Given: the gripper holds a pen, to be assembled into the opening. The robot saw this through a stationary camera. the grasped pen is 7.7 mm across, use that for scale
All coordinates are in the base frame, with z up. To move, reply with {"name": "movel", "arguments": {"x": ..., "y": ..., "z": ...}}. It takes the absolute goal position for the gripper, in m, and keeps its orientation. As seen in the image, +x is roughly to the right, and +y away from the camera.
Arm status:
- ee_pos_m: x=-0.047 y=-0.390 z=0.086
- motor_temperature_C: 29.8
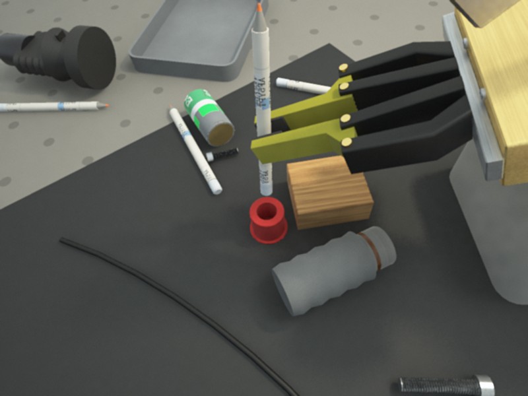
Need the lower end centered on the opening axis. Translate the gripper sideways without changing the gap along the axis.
{"name": "movel", "arguments": {"x": -0.048, "y": -0.392, "z": 0.086}}
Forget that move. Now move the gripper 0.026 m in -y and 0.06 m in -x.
{"name": "movel", "arguments": {"x": -0.107, "y": -0.416, "z": 0.086}}
